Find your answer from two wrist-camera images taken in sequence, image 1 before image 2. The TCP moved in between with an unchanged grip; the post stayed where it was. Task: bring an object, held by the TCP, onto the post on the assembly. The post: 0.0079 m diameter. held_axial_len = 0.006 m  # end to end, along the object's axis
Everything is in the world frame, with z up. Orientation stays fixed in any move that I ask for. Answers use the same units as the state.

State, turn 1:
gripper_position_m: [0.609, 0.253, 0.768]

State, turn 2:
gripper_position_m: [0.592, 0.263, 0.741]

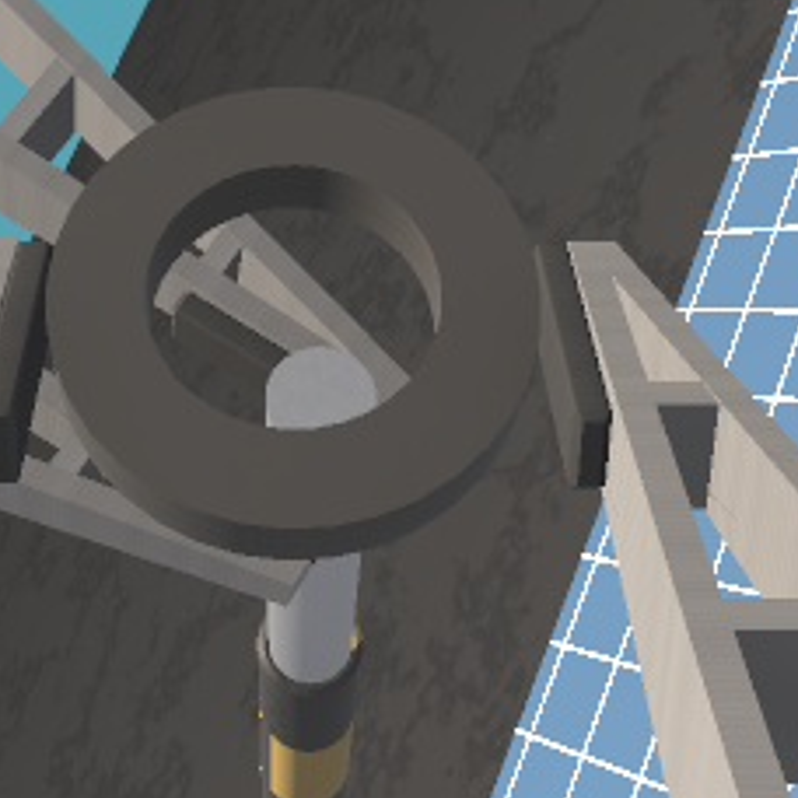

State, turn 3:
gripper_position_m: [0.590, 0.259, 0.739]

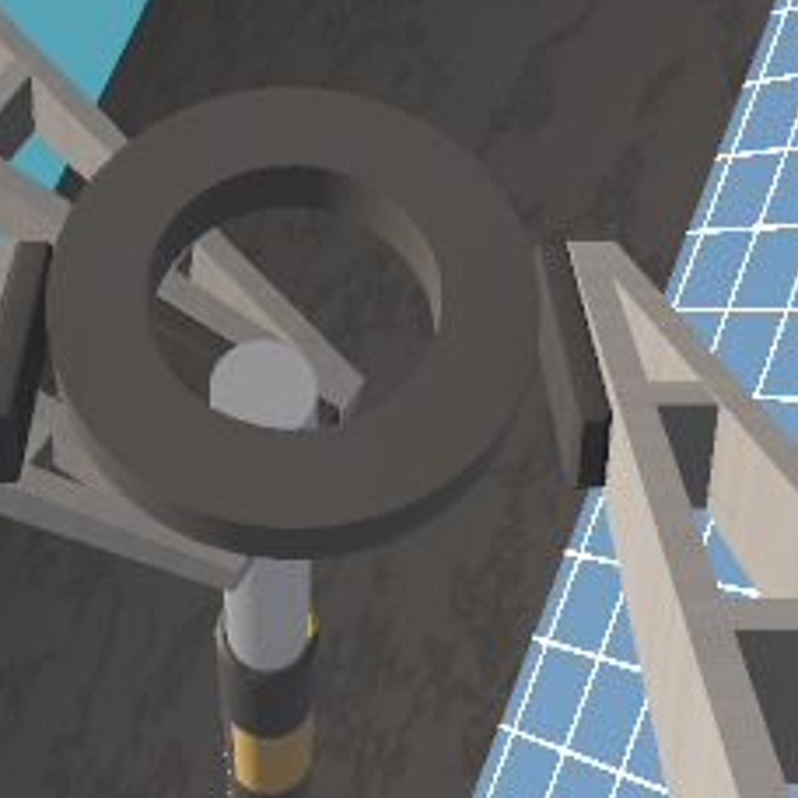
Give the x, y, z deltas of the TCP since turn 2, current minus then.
[-0.002, -0.004, -0.002]
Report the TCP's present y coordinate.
0.259
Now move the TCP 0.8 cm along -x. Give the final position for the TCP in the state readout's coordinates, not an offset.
[0.582, 0.259, 0.739]
